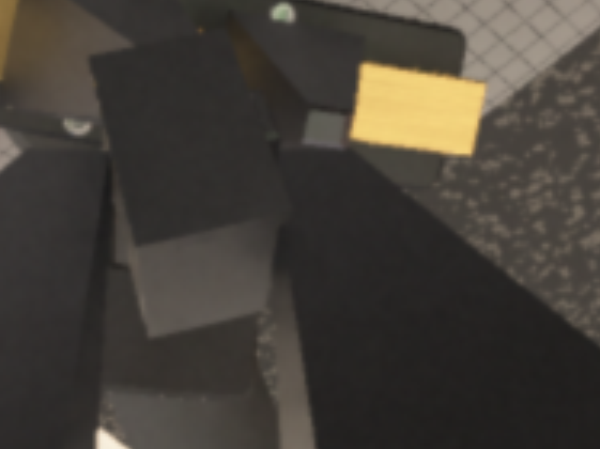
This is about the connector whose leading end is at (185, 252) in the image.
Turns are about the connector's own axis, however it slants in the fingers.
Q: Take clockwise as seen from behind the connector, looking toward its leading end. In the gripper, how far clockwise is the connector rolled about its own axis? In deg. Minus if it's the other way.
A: -14.7
